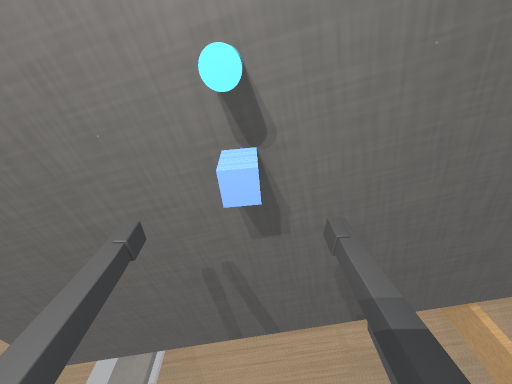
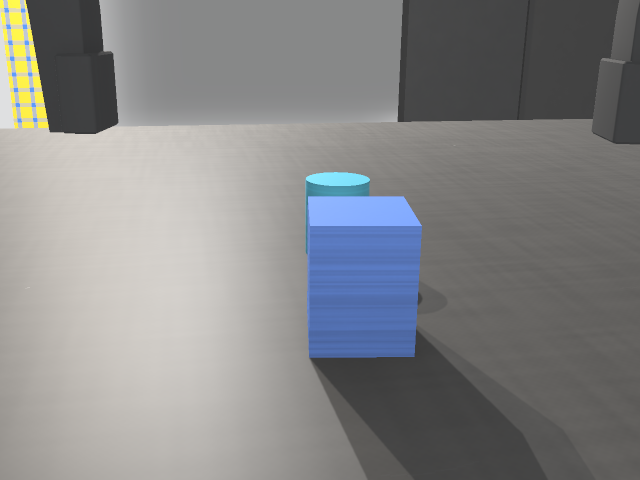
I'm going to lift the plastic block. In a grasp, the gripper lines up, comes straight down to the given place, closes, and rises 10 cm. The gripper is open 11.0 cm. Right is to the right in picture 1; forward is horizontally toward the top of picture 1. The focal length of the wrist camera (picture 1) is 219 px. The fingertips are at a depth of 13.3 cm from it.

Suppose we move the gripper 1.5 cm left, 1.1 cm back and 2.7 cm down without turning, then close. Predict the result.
The fingers miss it, and close on air.
